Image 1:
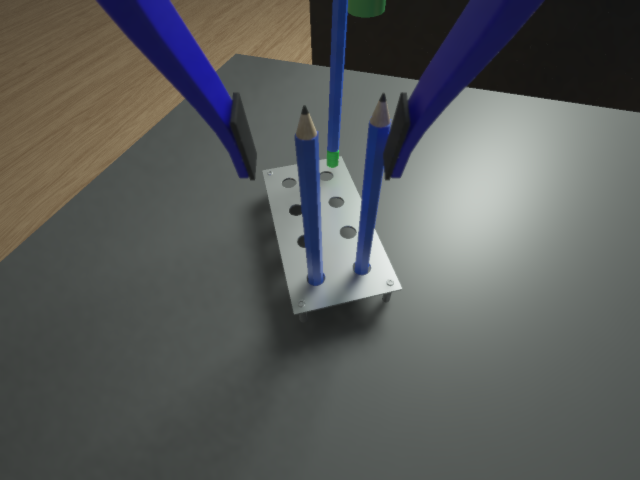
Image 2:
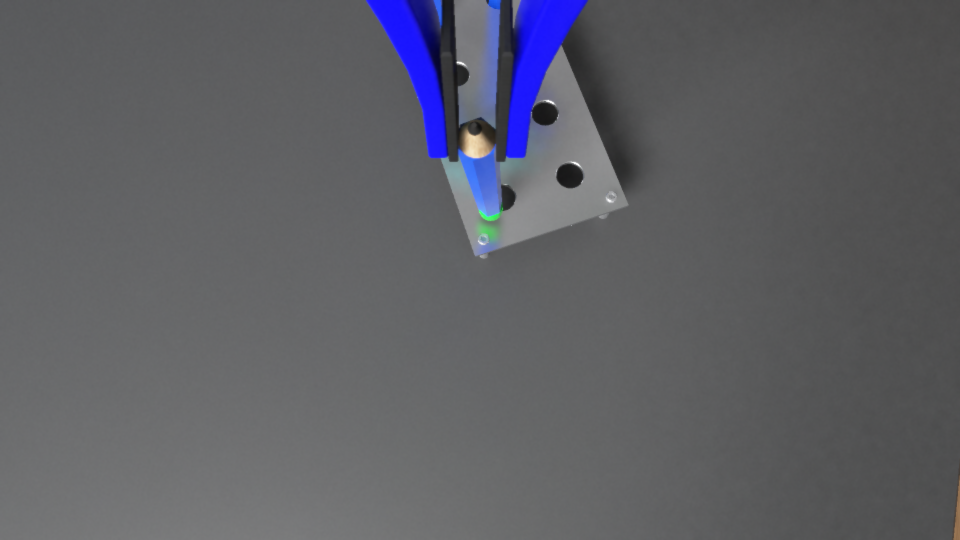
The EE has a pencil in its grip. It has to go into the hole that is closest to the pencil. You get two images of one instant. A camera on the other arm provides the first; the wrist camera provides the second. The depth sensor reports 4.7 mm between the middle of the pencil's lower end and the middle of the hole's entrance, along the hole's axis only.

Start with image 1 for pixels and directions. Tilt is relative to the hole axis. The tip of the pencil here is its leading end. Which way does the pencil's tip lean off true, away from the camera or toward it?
Toward
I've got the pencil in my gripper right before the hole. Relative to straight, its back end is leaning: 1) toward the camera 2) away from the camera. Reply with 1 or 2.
2
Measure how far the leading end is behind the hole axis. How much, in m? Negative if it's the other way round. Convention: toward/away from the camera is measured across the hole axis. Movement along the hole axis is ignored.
0.007
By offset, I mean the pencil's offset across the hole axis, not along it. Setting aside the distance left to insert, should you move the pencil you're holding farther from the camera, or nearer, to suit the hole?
Nearer
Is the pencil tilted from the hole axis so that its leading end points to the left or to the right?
Left
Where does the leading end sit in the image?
[332, 165]
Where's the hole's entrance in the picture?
[326, 175]
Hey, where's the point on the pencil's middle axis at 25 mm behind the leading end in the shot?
[333, 135]
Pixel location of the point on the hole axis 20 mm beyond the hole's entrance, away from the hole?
[325, 155]
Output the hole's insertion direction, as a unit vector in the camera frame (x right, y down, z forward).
[0.03, 0.62, 0.78]
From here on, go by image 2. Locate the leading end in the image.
[491, 209]
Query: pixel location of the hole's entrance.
[501, 197]
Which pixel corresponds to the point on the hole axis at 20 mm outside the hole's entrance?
[502, 178]
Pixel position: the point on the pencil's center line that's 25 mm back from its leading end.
[489, 200]
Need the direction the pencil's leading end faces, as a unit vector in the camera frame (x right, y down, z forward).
[0.05, 0.02, 1.00]
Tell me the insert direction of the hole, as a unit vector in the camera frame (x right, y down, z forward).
[0.02, 0.24, 0.97]
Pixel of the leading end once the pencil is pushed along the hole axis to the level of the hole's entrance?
[490, 213]
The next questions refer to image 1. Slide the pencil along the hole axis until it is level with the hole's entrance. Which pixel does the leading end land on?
[332, 170]
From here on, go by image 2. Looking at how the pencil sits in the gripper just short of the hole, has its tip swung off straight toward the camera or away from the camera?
Its tip has swung 13° away from the camera.
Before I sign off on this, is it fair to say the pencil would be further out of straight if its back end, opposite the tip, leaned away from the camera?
No
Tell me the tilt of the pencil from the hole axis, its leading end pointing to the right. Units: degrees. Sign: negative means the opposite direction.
1
